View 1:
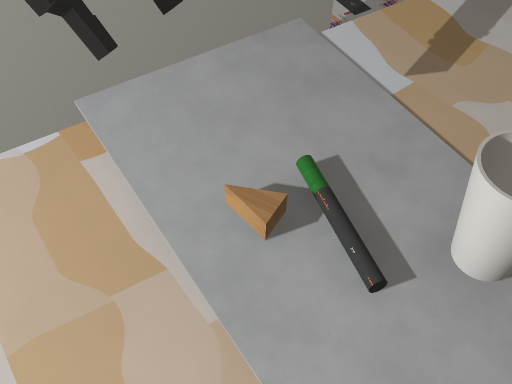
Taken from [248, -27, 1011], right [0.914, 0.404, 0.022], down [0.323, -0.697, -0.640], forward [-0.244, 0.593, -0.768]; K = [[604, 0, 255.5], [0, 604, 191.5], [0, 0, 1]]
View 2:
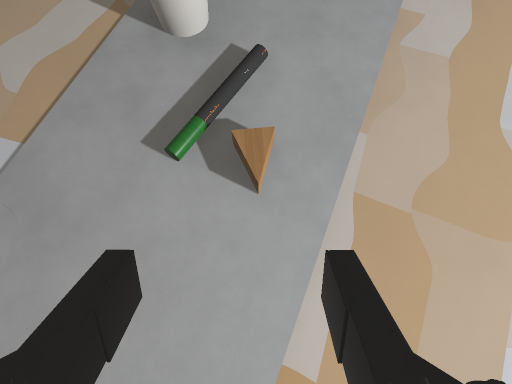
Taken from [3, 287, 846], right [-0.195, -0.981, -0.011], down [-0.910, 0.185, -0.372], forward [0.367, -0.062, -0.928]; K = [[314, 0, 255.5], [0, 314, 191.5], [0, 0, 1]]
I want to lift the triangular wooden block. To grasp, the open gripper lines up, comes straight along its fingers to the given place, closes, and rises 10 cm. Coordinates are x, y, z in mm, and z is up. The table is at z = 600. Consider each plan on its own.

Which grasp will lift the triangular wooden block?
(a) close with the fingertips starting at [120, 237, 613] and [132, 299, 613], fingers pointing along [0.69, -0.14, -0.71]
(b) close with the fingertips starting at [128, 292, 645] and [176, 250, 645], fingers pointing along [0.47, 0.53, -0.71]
(a)

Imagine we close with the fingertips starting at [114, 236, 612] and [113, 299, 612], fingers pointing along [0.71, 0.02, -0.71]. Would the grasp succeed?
Yes

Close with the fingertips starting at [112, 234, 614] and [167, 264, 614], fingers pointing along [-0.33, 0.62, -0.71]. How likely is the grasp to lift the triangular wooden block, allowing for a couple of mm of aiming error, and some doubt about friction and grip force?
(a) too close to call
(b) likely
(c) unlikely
a

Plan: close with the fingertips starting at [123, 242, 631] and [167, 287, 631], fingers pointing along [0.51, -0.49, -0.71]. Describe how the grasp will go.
A finger catches its edge, and pushes it aside.

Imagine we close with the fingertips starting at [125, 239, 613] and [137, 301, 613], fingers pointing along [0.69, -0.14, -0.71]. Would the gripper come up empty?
No
